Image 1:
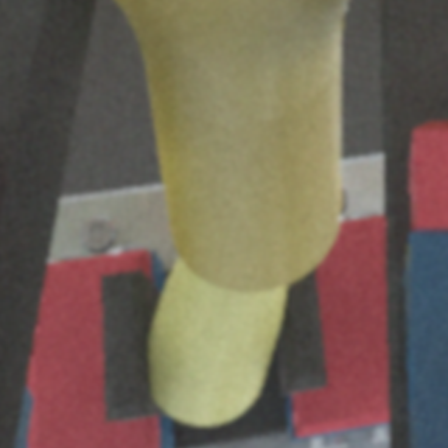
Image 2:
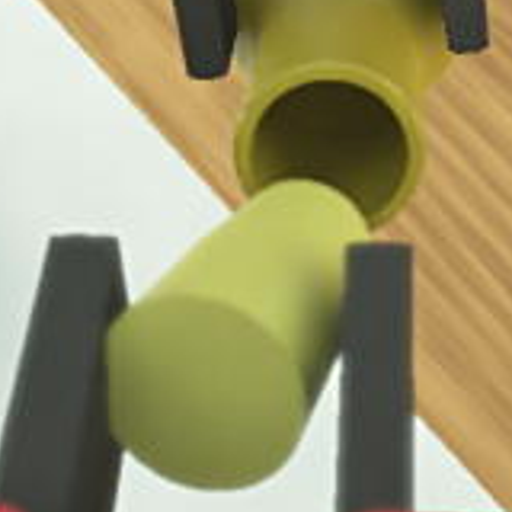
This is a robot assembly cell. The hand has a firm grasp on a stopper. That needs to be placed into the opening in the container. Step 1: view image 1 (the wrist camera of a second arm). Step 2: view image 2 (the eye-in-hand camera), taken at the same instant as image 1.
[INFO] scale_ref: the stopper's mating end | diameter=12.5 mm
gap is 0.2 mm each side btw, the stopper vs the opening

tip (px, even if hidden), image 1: [242, 240]
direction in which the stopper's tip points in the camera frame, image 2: [0.21, -0.30, 0.93]
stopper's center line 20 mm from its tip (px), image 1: [208, 349]

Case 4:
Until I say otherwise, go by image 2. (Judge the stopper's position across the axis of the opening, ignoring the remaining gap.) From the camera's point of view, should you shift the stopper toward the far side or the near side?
The near side

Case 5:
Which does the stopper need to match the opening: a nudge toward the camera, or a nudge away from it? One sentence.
It needs a nudge toward the camera.
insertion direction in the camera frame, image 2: [-0.03, -0.32, 0.95]
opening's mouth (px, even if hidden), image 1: [256, 214]
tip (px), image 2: [305, 243]
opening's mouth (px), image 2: [329, 155]
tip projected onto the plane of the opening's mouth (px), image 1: [237, 183]

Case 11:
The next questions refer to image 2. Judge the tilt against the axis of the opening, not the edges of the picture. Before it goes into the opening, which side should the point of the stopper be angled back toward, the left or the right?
It should be angled back toward the left.

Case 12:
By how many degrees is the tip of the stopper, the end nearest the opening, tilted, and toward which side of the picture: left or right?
13° to the right
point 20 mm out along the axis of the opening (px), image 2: [319, 262]
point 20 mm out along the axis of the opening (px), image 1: [265, 329]
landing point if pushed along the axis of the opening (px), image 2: [310, 194]
